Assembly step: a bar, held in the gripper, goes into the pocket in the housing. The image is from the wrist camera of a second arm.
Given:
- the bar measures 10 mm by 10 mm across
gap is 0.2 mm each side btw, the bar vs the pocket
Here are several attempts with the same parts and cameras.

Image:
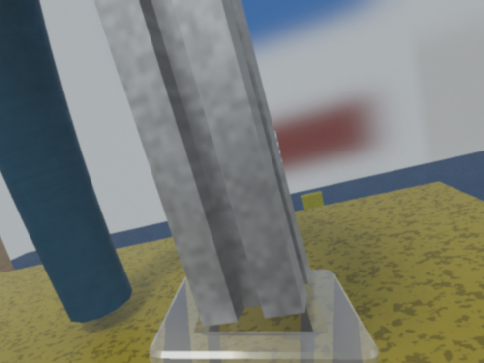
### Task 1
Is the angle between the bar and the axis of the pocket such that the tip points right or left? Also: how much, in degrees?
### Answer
Right, 14 degrees
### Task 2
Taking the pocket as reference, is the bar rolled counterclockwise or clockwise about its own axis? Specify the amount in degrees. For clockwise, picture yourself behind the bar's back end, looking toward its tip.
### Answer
Clockwise, 11 degrees
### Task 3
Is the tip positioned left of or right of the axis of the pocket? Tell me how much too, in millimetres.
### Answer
Right, 0.2 mm
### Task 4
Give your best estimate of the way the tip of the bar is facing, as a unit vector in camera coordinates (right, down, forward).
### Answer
[0.28, 0.94, 0.21]

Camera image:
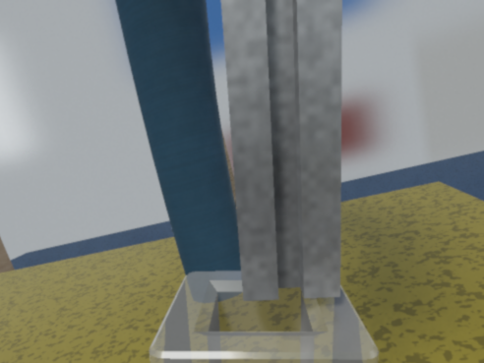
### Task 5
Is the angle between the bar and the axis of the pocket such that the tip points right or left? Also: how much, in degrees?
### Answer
Right, 2 degrees
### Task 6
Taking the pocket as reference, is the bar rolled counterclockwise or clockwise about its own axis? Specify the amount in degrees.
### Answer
Counterclockwise, 1 degree
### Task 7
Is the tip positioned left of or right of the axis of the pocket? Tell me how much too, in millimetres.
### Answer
Right, 3.1 mm
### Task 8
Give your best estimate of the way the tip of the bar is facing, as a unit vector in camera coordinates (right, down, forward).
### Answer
[0.08, 0.96, 0.27]
